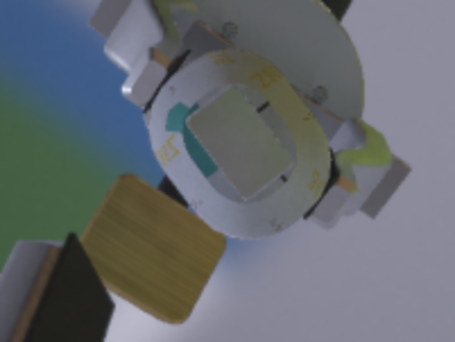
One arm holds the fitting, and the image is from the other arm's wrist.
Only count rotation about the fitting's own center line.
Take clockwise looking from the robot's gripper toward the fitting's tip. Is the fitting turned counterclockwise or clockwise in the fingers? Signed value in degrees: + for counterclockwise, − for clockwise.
19

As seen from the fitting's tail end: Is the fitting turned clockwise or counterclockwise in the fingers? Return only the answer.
Counterclockwise

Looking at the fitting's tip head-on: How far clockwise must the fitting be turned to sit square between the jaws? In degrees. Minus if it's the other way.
-19
